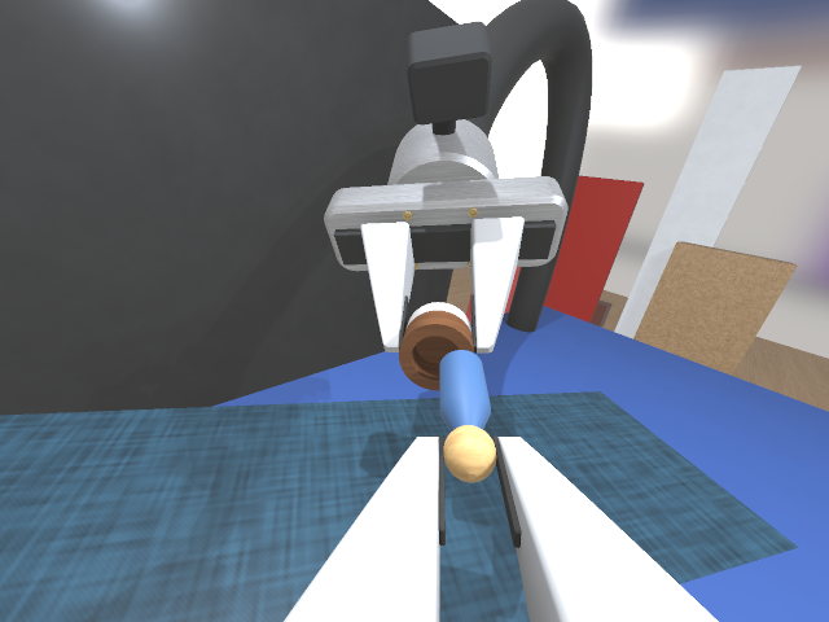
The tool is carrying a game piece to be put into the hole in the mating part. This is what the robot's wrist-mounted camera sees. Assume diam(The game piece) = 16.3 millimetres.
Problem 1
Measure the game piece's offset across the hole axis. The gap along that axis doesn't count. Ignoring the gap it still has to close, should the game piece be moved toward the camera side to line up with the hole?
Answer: Yes

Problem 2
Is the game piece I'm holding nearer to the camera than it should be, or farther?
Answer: It's farther than it should be.

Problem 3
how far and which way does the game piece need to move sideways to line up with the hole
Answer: 9.5 mm left

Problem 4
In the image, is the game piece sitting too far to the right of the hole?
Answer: Yes

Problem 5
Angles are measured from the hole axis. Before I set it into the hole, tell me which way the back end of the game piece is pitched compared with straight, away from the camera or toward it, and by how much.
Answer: Away from the camera by 6°

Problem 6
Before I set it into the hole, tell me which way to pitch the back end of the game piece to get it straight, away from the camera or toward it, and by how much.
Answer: Toward the camera by 6°

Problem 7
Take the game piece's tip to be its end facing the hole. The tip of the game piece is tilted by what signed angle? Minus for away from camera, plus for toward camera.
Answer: +6°

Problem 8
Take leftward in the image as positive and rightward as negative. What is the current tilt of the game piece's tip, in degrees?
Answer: 3°

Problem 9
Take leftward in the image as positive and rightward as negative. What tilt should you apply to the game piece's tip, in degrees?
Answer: -3°

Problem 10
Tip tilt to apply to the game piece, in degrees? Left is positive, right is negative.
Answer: -3°
